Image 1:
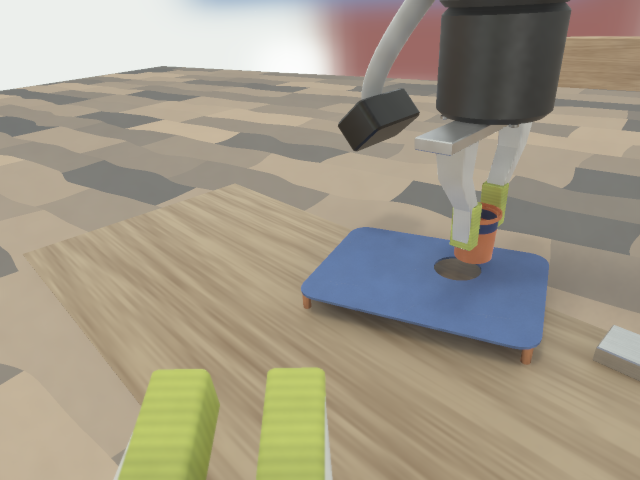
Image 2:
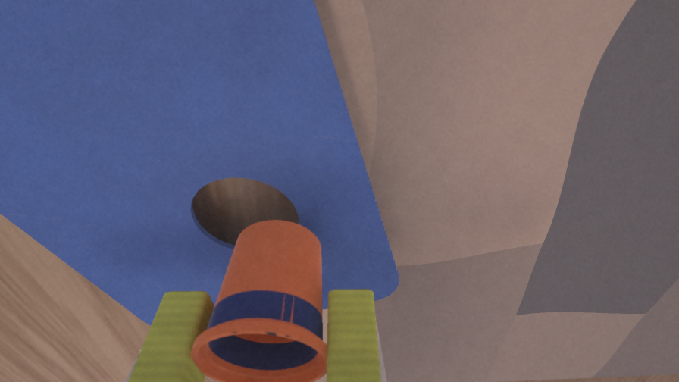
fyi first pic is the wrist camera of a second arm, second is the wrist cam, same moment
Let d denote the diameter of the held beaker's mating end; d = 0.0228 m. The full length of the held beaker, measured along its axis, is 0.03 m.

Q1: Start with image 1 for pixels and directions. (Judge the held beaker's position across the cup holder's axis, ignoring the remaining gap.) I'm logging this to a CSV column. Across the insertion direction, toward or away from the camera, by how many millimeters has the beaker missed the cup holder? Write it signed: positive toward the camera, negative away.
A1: -6.8
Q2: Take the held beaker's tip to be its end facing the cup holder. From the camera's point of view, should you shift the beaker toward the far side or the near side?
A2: The near side
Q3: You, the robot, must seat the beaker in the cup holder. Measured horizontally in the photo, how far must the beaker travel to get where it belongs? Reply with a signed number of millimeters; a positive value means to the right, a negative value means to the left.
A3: -8.3 mm
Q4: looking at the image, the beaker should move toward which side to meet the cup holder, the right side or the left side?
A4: the left side
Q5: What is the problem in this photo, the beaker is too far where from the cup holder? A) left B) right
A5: B
